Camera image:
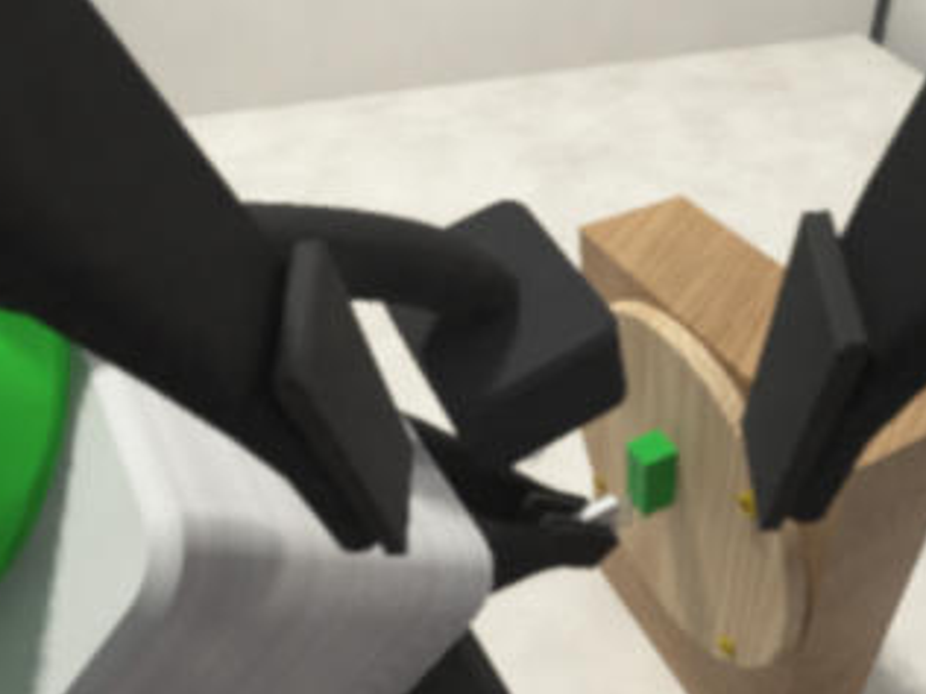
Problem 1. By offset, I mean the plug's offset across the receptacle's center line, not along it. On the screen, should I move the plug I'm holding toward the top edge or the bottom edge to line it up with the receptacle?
top

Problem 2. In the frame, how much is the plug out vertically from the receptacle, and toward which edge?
7 mm, toward the bottom edge

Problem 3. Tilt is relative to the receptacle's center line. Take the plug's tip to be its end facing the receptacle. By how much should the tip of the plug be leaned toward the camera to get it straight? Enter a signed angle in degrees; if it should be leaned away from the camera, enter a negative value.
7°

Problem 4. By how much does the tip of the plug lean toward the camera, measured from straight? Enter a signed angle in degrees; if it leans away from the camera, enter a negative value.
-7°

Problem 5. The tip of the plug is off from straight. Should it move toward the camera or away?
toward
